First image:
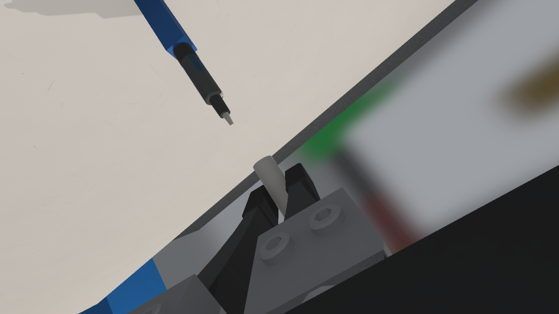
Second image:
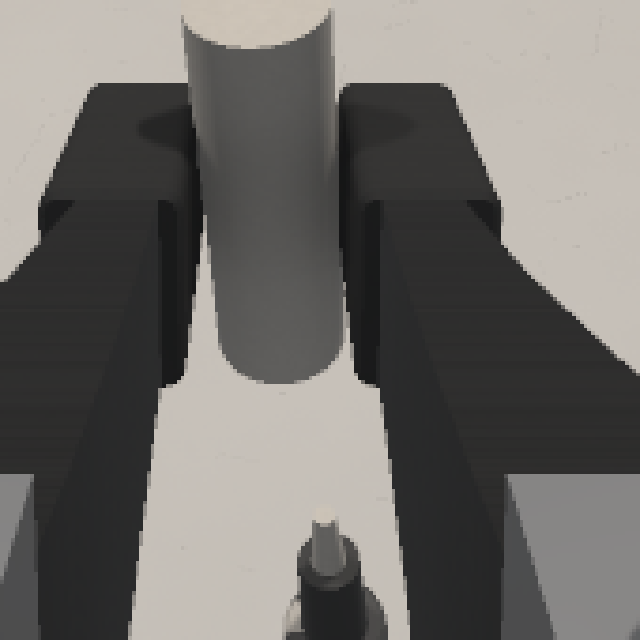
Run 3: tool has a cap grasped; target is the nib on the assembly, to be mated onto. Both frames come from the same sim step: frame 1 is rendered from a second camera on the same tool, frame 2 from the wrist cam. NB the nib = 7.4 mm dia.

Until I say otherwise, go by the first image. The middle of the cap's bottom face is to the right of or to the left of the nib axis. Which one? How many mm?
Right, 2.4 mm

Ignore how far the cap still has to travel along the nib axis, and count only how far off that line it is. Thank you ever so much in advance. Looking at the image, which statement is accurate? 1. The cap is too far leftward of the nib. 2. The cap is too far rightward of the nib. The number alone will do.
2

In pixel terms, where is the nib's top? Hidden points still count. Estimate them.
[232, 125]

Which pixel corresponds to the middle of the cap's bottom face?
[262, 161]

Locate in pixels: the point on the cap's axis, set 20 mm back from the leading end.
[282, 193]

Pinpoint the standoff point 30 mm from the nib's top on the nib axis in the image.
[261, 168]

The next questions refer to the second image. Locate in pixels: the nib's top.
[324, 515]

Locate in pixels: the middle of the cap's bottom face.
[281, 335]

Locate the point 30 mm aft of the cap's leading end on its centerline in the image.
[262, 83]

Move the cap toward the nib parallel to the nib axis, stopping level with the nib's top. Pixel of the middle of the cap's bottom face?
[301, 511]

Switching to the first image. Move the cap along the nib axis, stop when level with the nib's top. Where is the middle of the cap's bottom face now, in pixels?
[236, 122]

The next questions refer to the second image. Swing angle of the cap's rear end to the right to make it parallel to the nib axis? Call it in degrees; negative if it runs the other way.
-1

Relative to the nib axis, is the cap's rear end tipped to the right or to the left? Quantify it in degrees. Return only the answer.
Right, 1°
